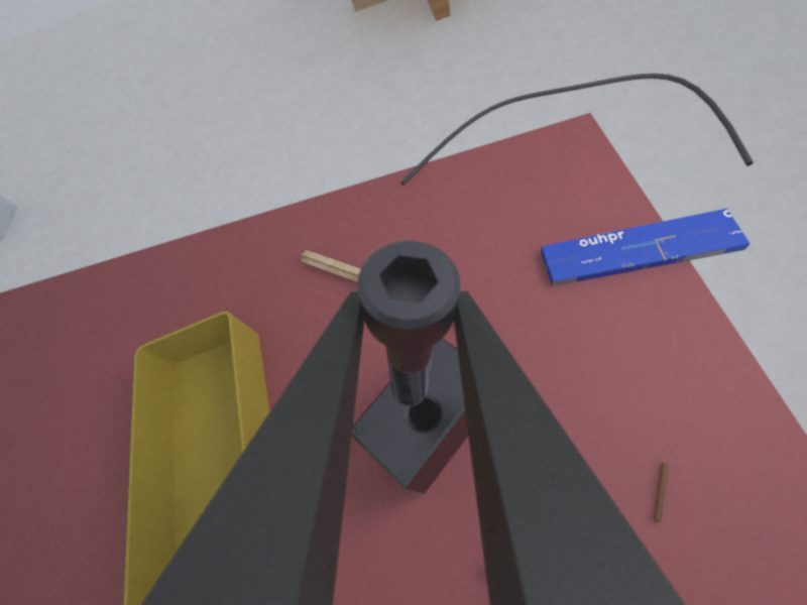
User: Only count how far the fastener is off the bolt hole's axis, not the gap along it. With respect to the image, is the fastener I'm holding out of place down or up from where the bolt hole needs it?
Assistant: up
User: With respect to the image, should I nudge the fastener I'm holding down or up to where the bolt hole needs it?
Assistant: down
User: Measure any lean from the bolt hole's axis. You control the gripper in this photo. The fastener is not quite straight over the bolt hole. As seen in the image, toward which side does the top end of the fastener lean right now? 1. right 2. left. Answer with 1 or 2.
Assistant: 1
